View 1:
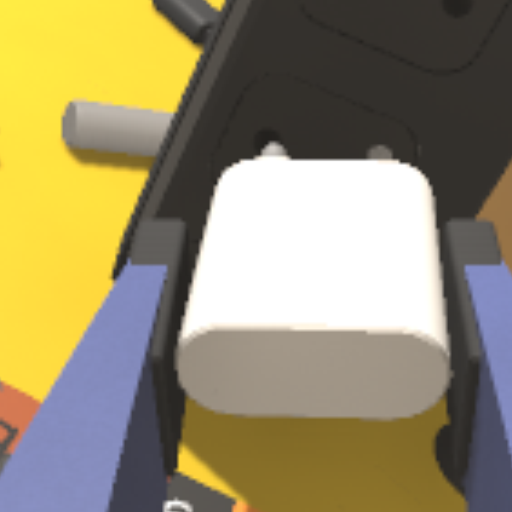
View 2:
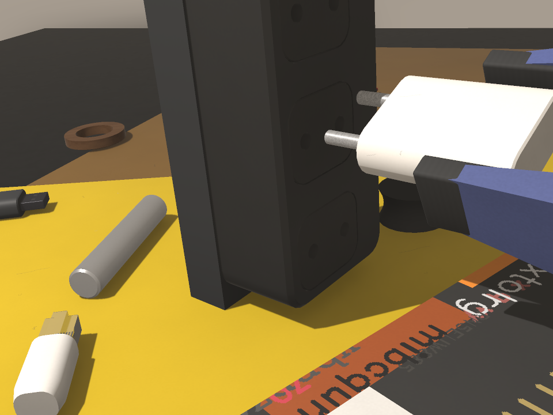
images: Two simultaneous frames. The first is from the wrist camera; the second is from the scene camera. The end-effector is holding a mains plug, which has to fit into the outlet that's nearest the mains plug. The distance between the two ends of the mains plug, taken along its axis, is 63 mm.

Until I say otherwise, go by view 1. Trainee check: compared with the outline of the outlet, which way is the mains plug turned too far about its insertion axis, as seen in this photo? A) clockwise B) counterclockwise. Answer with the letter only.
B
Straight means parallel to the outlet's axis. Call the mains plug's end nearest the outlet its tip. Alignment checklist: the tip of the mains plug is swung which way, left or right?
right
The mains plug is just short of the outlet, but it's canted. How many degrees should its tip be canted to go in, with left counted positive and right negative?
+2°
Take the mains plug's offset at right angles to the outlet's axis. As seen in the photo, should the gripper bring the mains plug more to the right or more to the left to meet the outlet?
It should bring it more to the left.
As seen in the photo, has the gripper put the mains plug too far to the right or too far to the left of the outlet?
It has put it too far to the right.
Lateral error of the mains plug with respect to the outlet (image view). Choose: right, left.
Right
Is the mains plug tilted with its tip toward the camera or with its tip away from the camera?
It's tilted 2° with its tip away from the camera.
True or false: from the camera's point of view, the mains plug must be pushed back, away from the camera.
True
